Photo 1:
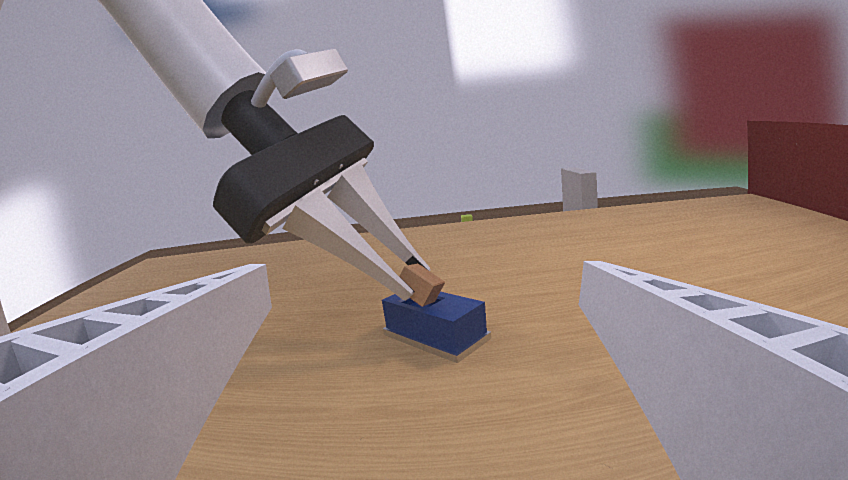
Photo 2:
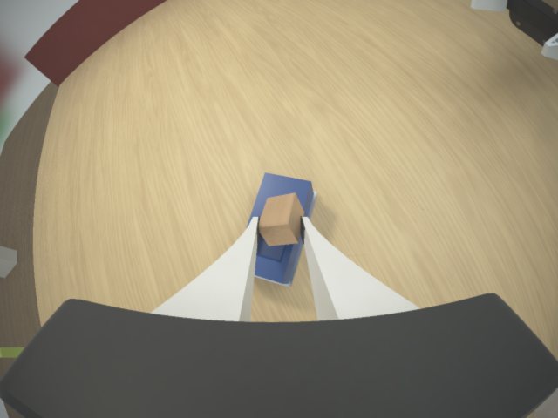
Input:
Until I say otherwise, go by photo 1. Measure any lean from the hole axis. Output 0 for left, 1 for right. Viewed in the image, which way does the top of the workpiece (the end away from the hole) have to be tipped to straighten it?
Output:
0
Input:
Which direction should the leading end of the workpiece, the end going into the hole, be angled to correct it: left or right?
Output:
right
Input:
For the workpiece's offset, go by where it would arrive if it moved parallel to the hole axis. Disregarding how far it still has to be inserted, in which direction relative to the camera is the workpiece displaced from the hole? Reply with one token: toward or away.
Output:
toward
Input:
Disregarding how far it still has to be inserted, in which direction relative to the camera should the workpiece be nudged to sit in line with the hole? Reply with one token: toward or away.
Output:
away
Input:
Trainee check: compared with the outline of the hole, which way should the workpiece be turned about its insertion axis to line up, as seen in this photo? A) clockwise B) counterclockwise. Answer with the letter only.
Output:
A
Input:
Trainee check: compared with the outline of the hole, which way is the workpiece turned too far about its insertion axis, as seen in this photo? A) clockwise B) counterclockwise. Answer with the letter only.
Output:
B
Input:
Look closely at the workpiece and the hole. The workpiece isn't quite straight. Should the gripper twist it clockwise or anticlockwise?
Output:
clockwise
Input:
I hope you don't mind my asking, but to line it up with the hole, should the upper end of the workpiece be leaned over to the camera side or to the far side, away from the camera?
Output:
Far side
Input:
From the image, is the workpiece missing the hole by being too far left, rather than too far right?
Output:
Yes
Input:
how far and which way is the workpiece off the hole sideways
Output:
5.0 mm left
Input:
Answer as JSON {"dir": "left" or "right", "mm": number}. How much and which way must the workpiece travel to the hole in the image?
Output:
{"dir": "right", "mm": 5.0}
